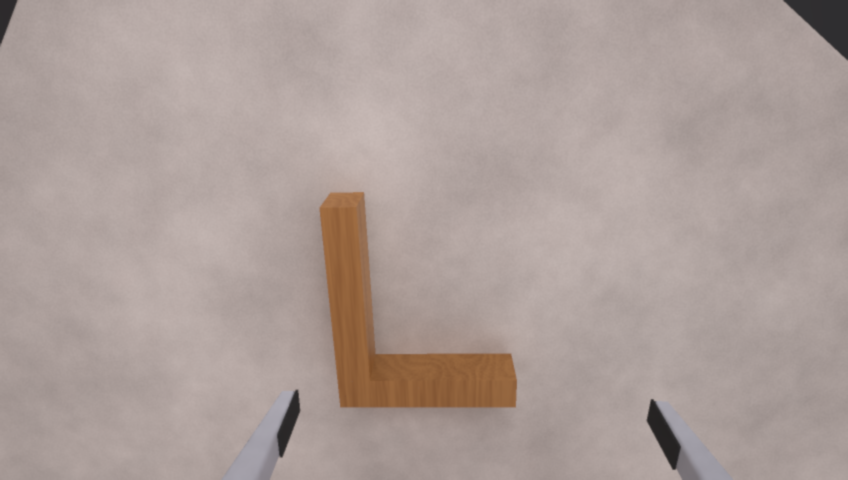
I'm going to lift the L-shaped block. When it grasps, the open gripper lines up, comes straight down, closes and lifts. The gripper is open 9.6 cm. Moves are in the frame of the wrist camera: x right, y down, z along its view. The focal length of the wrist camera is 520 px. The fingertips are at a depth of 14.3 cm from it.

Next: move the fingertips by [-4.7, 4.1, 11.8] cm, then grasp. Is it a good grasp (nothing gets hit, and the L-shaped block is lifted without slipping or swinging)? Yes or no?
No

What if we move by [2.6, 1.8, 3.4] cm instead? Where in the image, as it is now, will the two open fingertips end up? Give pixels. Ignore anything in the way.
[400, 420] and [682, 428]

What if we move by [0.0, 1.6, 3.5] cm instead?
[323, 414] and [604, 422]

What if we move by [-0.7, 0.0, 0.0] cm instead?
[274, 400] and [622, 409]
